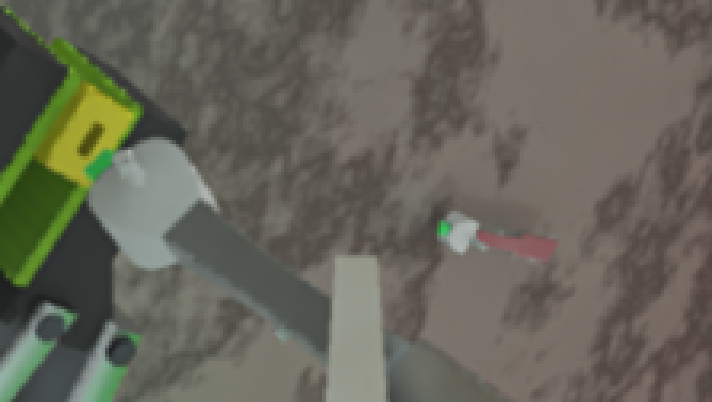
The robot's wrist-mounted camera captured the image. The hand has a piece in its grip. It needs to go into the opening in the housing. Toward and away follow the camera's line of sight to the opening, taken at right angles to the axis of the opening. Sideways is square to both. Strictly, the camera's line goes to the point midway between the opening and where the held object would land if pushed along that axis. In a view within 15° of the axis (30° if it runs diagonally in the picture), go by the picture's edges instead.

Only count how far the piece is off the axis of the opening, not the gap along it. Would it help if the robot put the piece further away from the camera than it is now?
Yes
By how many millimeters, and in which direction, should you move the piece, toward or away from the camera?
1.5 mm away from the camera
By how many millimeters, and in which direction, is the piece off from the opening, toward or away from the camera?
1.5 mm toward the camera
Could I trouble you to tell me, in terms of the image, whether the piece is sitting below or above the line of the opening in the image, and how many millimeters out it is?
Below, 1.8 mm
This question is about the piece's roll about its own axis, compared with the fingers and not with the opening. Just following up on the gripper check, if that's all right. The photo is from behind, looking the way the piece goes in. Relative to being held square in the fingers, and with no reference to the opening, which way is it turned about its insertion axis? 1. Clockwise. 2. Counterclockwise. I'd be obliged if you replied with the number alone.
2
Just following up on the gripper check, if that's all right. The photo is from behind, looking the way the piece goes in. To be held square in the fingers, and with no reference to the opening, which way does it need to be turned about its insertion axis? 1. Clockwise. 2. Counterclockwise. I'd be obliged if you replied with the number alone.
1
